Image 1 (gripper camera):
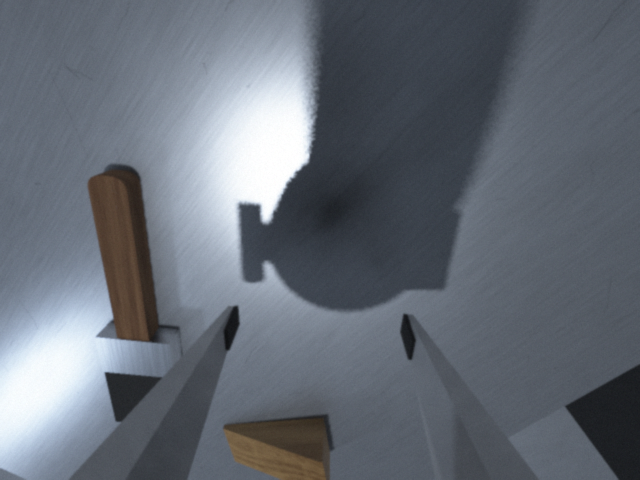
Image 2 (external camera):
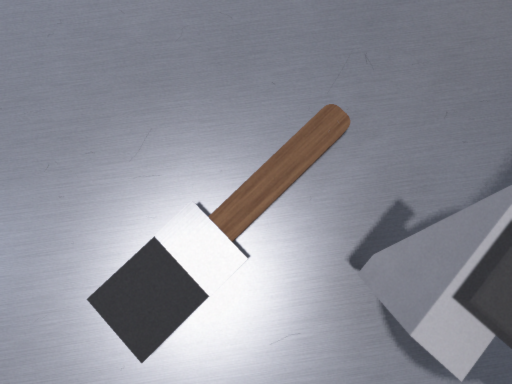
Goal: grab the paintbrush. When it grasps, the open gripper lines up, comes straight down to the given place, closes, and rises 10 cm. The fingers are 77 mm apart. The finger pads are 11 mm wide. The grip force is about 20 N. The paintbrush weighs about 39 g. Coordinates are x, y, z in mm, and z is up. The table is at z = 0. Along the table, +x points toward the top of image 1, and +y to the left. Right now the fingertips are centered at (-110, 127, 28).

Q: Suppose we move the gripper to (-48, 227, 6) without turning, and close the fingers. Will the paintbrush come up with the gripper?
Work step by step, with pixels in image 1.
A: Open fingertips: (25, 174) and (188, 181)
Their height above the table: 6 mm
Way in: clear.
The fingers overlap it by 6 mm from their tips.
Width at the pads: 17 mm
Once gripped, the pads press on it head-on.
Weight: about 39 g
Center of mass: (139, 336), 94 mm horizontally from the middle of where it's gripped
The pads can hold that.
Answer: Yes.

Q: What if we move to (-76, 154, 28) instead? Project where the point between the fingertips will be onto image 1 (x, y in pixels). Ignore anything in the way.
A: (256, 254)

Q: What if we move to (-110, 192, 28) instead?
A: (185, 317)
